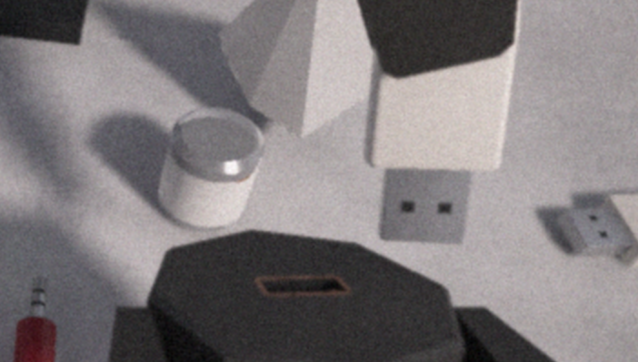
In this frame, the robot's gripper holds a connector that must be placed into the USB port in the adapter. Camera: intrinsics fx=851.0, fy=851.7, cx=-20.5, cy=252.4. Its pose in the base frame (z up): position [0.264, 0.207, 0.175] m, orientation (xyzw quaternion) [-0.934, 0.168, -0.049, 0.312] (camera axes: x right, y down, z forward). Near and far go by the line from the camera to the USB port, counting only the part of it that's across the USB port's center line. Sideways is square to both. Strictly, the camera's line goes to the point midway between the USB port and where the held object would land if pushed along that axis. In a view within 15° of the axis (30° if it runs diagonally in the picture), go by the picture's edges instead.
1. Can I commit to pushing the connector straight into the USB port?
Not yet. Tilt the connector's rear end 5 degrees to the right and 9 degrees nearer to the camera, pivoting on its tip. Turn it 19 degrees anticlockwise, as seen from its rear end. Move the connector 15.0 mm to the left and 18.5 mm nearer to the camera. Then slide it straight in.

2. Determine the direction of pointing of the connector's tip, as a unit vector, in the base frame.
[-0.20, -0.58, -0.79]

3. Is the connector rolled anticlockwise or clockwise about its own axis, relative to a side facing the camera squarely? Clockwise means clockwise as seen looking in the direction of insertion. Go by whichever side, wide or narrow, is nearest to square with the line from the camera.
anticlockwise

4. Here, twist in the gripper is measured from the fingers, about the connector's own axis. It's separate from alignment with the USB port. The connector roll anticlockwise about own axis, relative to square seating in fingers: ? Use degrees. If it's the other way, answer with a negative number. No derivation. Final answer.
0

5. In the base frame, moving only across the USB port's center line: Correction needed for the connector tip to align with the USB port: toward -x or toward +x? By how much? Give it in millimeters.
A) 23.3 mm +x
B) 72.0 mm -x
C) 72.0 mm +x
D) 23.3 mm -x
D

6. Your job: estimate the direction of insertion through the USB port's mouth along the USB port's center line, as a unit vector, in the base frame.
[-0.16, -0.43, -0.89]

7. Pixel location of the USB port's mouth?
[302, 285]

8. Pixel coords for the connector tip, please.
[419, 239]

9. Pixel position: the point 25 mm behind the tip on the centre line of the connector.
[438, 81]

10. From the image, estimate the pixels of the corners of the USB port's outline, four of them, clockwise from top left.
[257, 279], [335, 277], [349, 292], [268, 294]

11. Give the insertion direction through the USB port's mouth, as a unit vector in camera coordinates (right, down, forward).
[0.01, 0.90, 0.43]

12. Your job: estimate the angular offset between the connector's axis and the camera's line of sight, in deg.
77 degrees

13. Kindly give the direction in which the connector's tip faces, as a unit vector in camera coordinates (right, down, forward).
[0.02, 0.97, 0.26]

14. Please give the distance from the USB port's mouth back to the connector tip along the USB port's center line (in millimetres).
3.1 mm

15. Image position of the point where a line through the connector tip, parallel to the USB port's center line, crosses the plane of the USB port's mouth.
[415, 256]

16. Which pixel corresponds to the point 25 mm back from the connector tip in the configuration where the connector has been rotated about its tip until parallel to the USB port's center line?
[455, 86]

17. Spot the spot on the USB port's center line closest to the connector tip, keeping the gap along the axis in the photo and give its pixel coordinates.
[305, 267]
